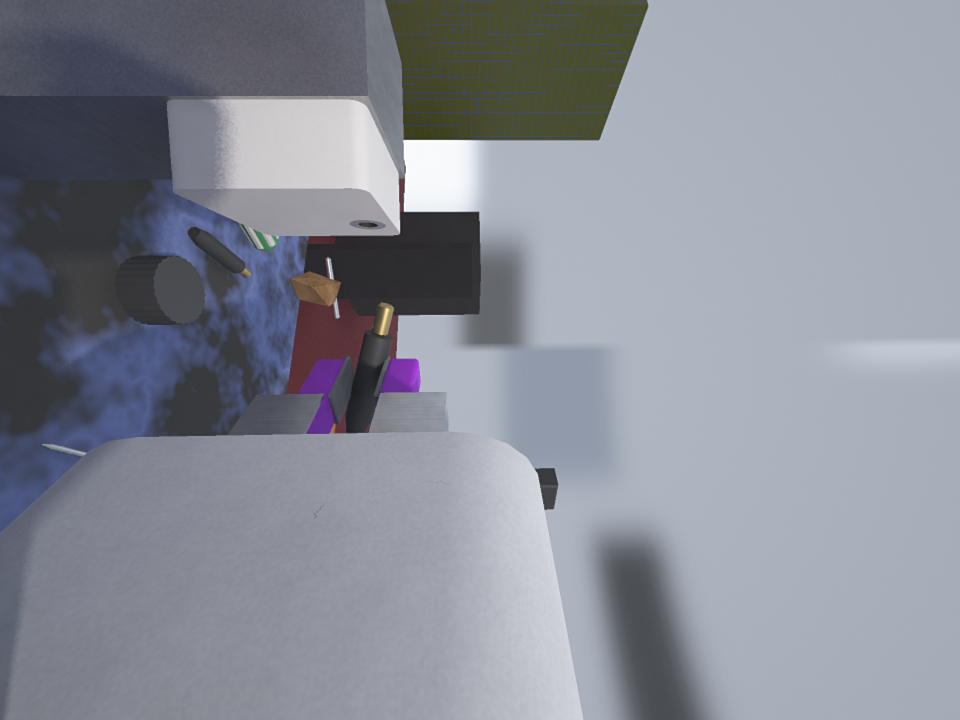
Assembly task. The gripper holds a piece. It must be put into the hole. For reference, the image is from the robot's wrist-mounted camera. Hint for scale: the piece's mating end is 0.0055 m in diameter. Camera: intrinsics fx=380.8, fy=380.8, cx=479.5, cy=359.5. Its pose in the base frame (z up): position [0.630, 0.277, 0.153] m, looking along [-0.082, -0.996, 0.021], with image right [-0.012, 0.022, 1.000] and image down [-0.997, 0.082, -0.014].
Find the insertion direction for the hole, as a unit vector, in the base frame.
[1.00, 0.00, 0.00]
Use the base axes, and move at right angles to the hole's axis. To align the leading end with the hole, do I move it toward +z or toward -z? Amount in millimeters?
3.2 mm -z
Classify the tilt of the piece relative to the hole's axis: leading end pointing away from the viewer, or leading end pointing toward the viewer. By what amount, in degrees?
14.2° toward
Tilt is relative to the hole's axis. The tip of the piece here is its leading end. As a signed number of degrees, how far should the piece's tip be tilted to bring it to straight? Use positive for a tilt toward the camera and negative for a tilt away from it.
-14.2°
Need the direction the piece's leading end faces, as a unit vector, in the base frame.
[0.94, 0.17, 0.30]
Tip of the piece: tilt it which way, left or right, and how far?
14.6° to the left
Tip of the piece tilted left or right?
Right
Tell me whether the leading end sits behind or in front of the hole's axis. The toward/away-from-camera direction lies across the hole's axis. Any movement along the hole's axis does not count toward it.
Behind
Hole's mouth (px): [368, 224]
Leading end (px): [386, 304]
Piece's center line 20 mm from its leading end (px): [373, 358]
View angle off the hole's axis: 75.5°
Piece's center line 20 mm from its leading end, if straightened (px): [388, 362]
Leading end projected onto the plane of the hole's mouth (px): [384, 231]
